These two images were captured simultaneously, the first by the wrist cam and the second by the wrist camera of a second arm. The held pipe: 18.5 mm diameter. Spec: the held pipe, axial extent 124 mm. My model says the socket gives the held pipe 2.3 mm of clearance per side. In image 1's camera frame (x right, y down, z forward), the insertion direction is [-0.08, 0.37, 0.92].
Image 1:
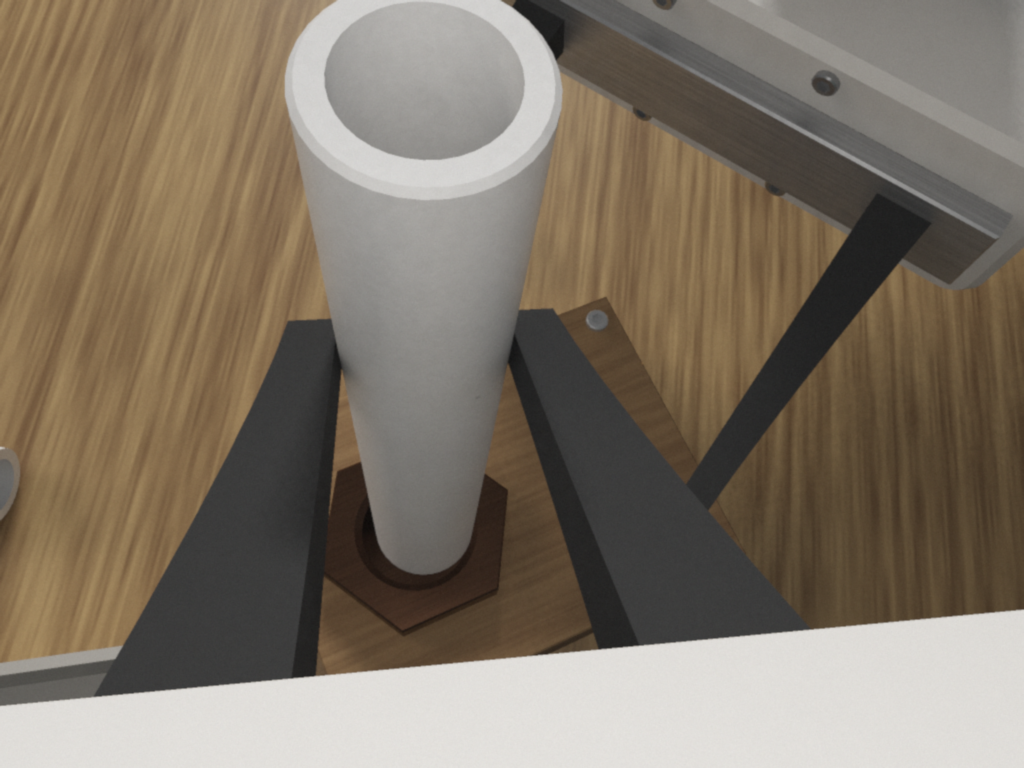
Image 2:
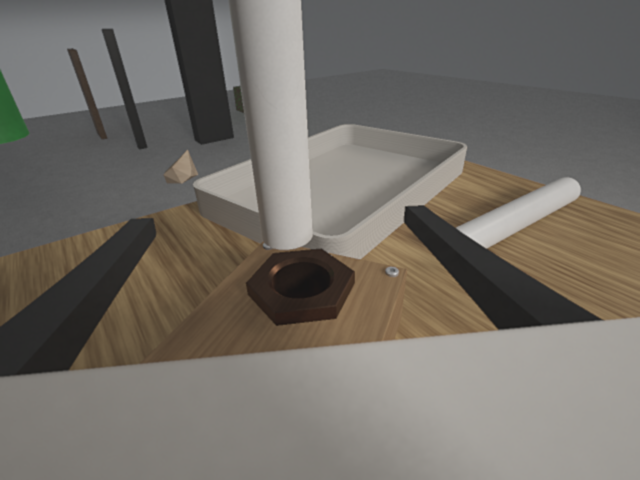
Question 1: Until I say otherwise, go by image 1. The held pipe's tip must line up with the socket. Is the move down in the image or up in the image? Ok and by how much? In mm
4 mm up
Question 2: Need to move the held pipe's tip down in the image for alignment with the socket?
No
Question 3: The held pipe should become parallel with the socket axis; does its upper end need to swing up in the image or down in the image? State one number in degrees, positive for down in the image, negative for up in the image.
1
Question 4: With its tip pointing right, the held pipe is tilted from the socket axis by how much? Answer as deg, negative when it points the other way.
-1
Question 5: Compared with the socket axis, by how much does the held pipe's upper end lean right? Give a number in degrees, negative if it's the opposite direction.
1
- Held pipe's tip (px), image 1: (424,526)
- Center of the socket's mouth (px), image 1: (416,528)
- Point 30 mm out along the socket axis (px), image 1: (412,491)
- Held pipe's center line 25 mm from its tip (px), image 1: (424,490)
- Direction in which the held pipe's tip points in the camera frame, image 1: [-0.09, 0.38, 0.92]
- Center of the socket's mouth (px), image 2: (301,276)
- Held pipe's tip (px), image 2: (287,235)
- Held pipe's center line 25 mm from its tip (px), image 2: (281,171)
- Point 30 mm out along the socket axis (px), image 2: (296,207)
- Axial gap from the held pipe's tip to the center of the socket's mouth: 18 mm
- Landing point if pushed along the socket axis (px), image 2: (291,274)
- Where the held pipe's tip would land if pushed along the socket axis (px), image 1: (425,546)
